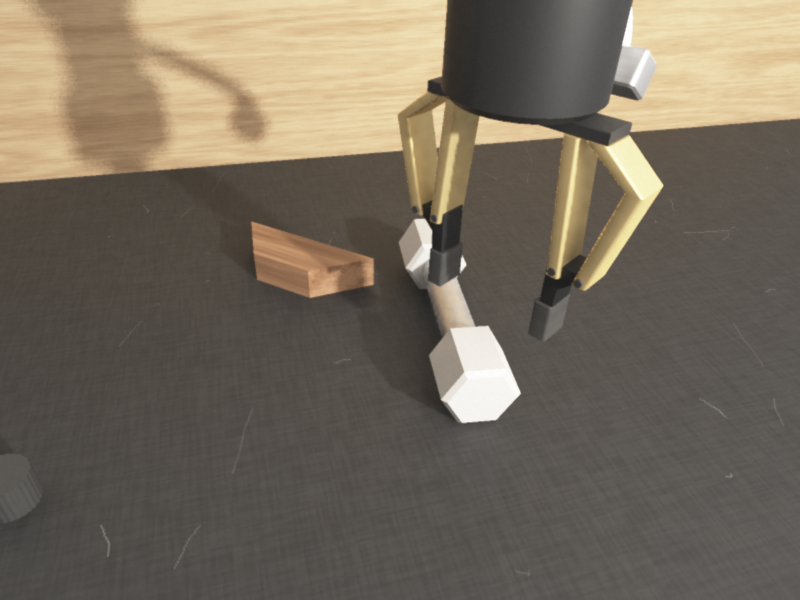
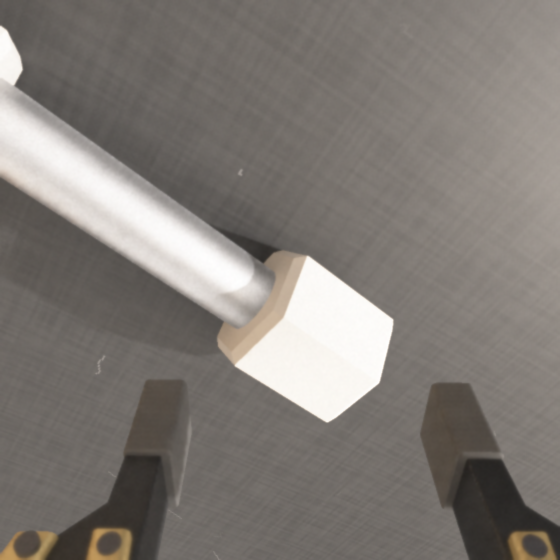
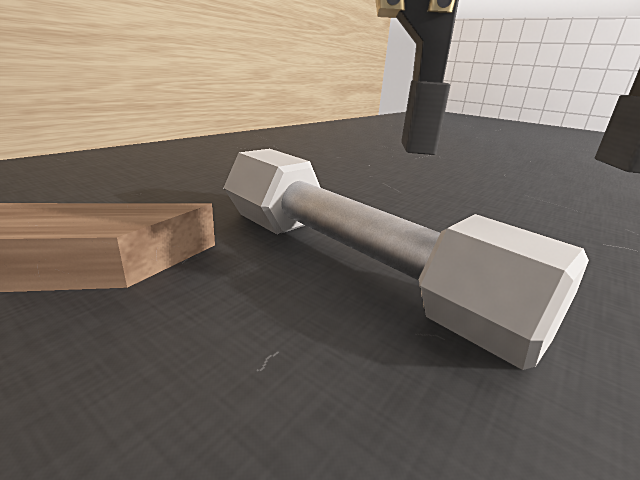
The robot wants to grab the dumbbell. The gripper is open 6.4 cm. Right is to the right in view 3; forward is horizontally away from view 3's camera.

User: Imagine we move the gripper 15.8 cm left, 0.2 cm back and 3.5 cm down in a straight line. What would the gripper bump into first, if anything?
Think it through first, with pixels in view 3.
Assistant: Path of the gripper's tip: [518, 157] to [107, 220]
Height above the table: 7.1 cm to 3.6 cm
Nothing is in the way.
Answer: Nothing
